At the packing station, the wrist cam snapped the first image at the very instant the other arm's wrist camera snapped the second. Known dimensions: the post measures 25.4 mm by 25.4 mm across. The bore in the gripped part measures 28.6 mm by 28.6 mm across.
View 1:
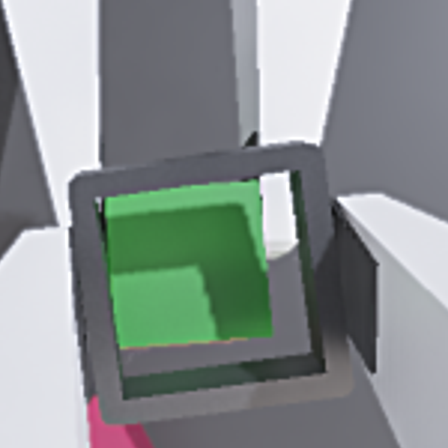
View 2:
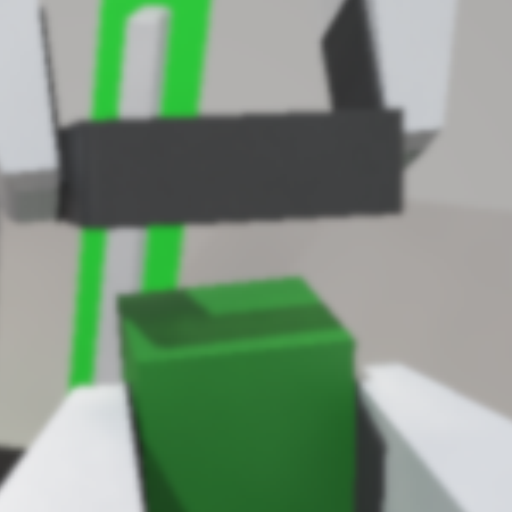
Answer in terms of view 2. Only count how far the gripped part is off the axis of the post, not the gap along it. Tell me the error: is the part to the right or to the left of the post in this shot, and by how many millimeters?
To the left, 1.4 millimeters

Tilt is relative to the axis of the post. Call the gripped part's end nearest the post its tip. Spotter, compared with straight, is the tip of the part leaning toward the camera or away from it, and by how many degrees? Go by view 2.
Toward the camera, 12°

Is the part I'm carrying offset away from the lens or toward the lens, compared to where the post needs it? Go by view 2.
It's offset away from the lens.

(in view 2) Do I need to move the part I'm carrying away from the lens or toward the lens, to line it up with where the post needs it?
I need to move it toward the lens.
